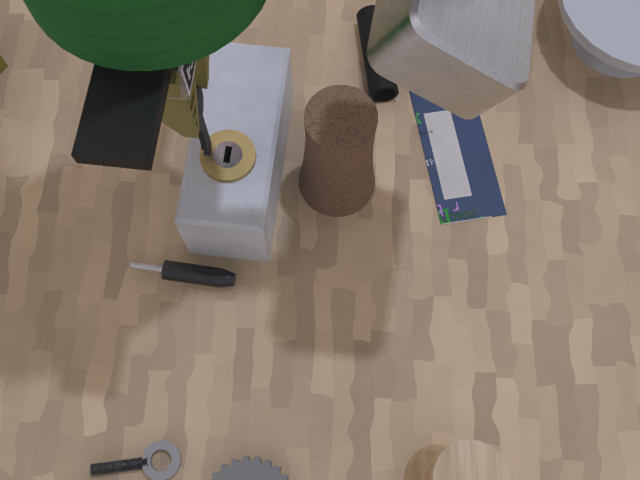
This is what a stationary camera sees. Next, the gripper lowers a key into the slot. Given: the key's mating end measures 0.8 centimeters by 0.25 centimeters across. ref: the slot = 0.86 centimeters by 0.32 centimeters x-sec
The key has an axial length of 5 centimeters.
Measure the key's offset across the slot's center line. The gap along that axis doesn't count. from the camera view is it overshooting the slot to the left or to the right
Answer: to the left
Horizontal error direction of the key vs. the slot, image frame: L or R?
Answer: L
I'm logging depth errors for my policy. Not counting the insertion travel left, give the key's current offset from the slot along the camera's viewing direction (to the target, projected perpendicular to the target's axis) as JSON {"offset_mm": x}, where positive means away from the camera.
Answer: {"offset_mm": 4}
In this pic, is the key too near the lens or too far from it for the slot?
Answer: Too far
